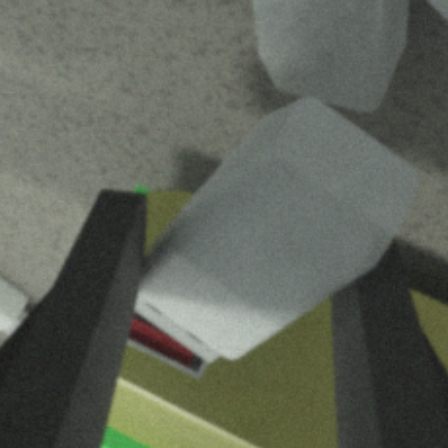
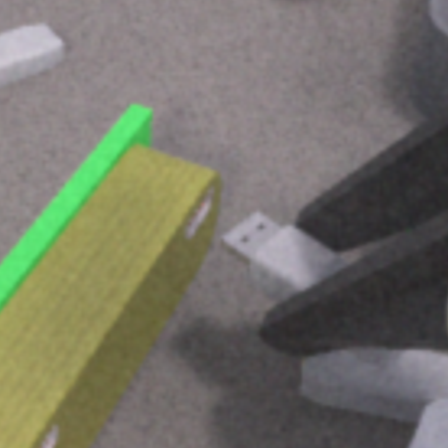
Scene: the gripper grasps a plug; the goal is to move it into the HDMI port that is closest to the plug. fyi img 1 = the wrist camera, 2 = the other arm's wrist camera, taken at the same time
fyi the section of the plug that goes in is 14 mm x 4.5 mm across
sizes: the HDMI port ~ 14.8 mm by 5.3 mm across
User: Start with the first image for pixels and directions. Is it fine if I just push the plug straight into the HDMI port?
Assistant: No. Tilt the plug's rear end 16 deg left, pivoting on its tip. Roll it 3 deg counterclockwise, as seen from its rear end. Shift the plug 0.16 cm left and 0.18 cm away from the camera. Then slide it straight in.
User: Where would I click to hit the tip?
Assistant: x=172, y=318
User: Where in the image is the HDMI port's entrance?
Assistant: x=157, y=332
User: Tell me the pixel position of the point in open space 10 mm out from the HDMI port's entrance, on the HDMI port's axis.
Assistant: x=162, y=304
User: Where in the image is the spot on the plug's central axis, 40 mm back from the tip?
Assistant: x=314, y=193
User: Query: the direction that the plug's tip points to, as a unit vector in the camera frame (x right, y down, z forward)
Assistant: [-0.34, 0.49, 0.80]
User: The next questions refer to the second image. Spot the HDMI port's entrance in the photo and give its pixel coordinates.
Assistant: x=199, y=215
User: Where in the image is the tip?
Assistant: x=236, y=231
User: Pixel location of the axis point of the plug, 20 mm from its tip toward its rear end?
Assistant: x=305, y=277
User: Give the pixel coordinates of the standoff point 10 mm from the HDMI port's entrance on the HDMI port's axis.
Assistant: x=238, y=229
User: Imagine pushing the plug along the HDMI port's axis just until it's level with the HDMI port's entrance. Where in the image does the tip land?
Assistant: x=196, y=216
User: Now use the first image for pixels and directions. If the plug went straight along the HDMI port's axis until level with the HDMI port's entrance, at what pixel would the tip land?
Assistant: x=167, y=347
